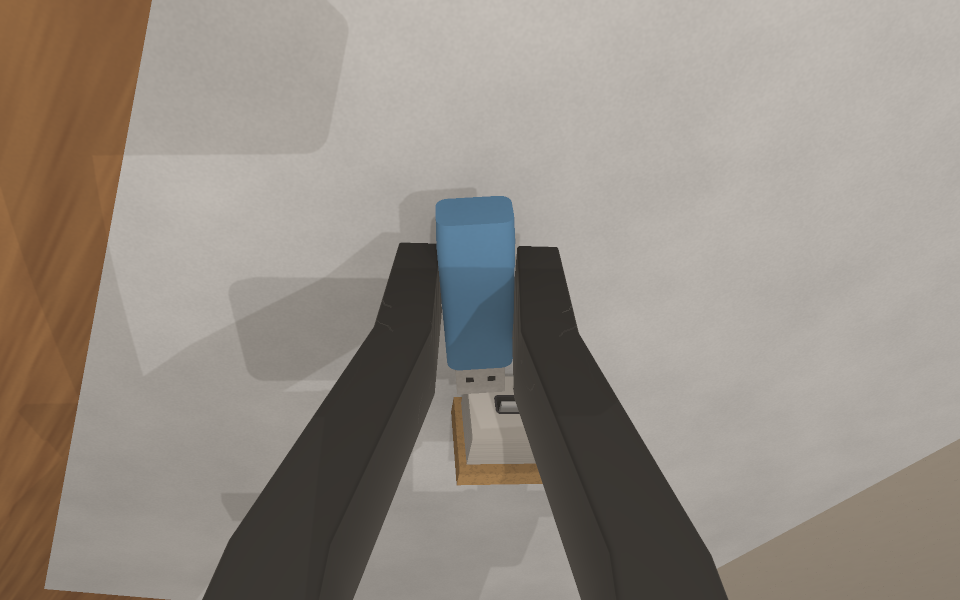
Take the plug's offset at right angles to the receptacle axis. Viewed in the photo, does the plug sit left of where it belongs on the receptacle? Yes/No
Yes
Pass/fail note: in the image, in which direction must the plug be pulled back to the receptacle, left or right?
Right
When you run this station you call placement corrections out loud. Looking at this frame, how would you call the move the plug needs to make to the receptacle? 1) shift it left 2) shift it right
2
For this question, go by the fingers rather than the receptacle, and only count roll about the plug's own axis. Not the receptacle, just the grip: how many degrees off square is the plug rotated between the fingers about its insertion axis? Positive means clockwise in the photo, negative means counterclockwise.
-5°
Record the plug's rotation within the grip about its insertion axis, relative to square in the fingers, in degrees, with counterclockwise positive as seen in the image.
+5°
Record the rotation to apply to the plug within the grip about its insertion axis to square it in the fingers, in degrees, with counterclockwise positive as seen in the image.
-5°
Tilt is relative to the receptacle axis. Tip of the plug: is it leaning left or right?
Right.
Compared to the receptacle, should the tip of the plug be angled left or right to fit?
Left.
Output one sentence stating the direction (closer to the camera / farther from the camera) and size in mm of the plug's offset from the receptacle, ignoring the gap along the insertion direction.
The plug is 10.5 mm closer to the camera.
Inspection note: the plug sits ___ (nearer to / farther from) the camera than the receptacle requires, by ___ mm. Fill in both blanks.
Nearer to, 10.5 mm
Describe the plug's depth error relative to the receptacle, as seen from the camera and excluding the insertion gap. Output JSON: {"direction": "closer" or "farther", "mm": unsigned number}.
{"direction": "closer", "mm": 10.5}
